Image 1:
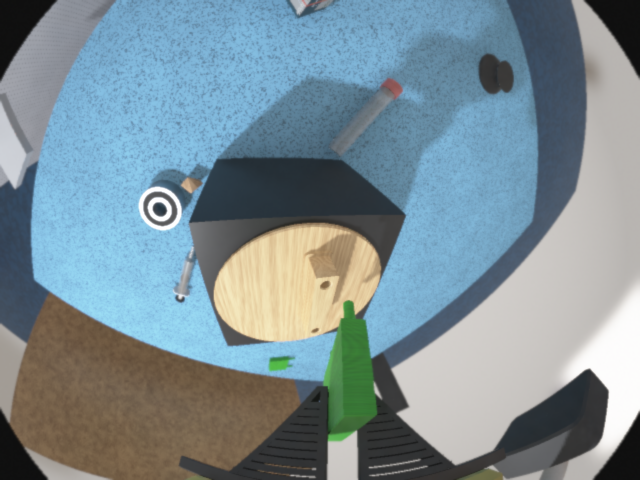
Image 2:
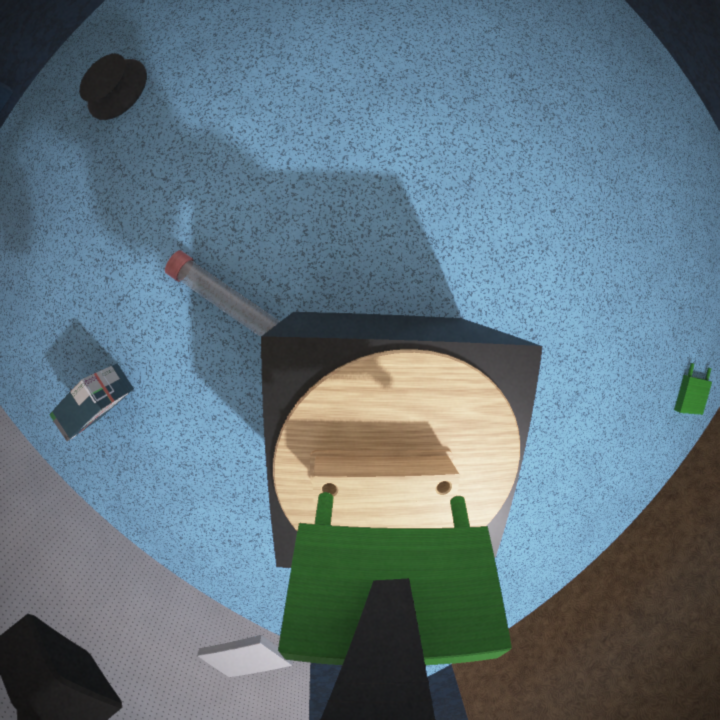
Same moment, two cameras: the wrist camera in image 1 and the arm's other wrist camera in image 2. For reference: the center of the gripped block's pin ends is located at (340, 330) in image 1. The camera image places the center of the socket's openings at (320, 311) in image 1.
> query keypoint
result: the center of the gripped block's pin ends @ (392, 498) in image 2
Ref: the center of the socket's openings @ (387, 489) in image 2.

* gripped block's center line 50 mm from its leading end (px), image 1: (342, 422)
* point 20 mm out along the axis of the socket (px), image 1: (331, 341)
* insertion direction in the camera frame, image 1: [-0.28, -0.60, 0.75]
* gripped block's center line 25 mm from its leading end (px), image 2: (394, 565)
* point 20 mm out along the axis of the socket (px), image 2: (396, 522)
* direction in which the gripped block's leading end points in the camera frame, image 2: [0.04, -0.52, 0.85]
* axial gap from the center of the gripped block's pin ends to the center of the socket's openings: 15 mm
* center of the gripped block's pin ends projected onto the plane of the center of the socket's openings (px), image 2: (386, 475)
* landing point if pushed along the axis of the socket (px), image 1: (331, 308)
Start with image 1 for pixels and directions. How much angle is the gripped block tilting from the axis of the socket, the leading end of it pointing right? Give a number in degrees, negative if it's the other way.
16
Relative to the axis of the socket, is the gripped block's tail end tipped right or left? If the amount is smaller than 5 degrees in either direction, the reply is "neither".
left
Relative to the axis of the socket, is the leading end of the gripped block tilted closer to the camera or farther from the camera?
farther
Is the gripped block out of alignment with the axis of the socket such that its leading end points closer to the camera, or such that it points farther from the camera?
farther
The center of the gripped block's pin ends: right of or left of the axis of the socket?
right
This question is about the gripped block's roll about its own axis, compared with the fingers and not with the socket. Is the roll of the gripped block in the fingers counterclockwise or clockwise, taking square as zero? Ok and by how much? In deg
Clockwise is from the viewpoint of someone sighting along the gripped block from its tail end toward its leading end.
clockwise, 11 degrees
